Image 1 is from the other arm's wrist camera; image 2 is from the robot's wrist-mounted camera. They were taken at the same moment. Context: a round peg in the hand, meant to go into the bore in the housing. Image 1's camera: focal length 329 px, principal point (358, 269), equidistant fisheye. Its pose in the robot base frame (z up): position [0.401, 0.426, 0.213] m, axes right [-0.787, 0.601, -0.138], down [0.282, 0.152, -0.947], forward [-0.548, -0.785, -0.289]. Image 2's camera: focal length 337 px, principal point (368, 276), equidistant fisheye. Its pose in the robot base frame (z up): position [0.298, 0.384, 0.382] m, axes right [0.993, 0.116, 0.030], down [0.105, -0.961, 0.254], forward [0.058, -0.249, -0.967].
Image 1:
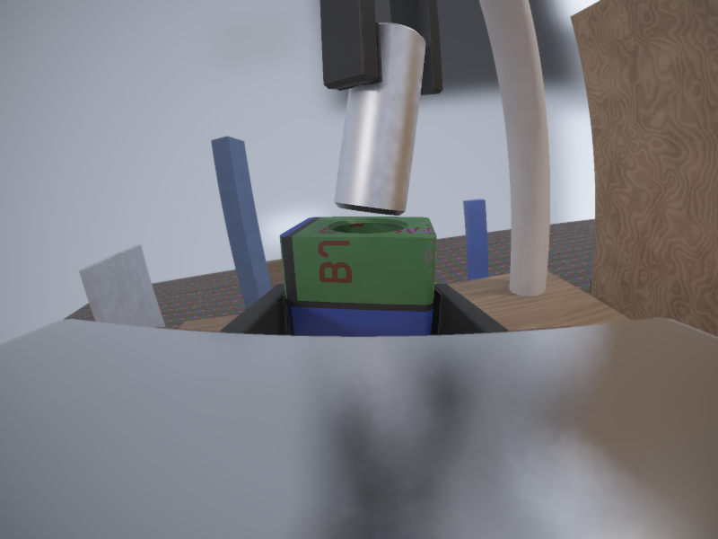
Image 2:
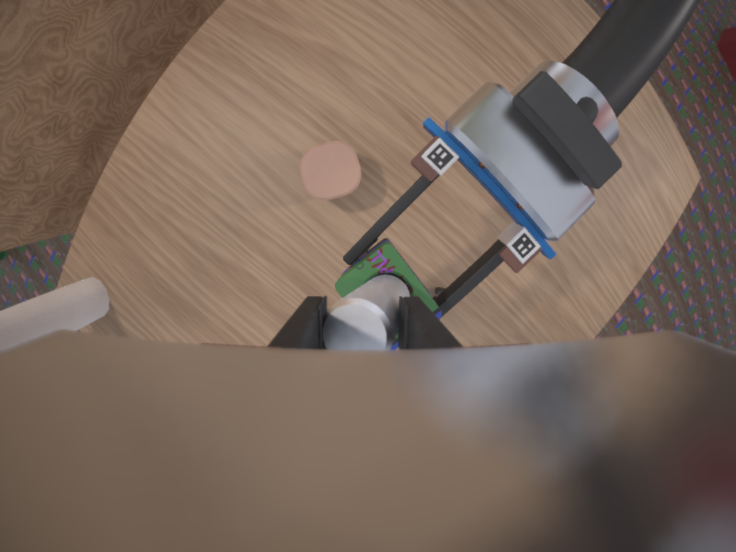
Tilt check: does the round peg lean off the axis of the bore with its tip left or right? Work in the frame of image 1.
Left
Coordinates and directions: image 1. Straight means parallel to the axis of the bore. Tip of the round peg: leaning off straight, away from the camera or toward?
Toward
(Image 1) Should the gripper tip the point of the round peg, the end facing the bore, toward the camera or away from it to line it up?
Away from it
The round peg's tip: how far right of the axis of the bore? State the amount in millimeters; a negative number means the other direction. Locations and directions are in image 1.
0.5
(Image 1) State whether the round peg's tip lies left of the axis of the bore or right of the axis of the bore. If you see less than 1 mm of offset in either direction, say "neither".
neither
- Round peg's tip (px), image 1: (369, 211)
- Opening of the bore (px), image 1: (368, 225)
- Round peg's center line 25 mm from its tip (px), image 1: (377, 148)
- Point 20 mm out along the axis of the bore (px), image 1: (367, 174)
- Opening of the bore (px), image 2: (386, 296)
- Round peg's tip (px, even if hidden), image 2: (386, 298)
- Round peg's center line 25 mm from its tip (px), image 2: (378, 307)
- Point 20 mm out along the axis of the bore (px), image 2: (387, 305)
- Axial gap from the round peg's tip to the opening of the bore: 5.5 mm
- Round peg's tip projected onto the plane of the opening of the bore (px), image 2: (386, 296)
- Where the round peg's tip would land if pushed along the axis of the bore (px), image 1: (369, 224)
